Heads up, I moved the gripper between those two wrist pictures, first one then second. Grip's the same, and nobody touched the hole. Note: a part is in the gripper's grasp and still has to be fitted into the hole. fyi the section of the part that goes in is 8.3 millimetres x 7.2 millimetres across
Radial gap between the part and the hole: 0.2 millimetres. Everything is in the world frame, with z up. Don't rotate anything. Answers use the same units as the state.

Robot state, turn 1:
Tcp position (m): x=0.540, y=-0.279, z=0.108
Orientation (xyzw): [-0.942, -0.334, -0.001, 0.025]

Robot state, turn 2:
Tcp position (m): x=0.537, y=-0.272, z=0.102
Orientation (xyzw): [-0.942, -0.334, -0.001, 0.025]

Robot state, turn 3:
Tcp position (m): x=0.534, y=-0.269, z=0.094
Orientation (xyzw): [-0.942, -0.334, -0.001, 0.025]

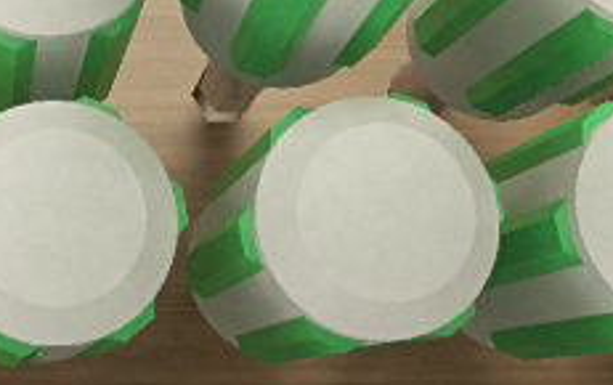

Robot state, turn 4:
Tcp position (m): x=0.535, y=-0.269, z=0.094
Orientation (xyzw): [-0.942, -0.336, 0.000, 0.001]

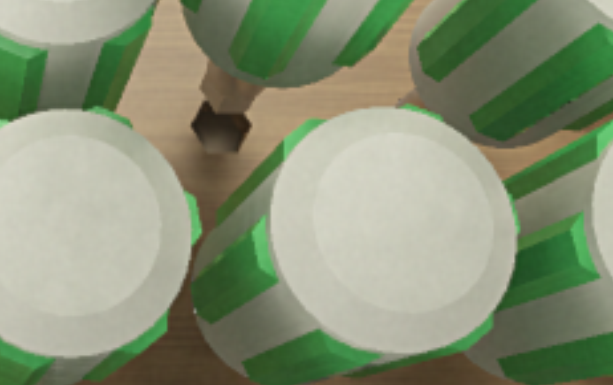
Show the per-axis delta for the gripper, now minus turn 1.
x=-0.005, y=0.010, z=-0.014
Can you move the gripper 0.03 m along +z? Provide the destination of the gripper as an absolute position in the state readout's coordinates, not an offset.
x=0.535, y=-0.269, z=0.124
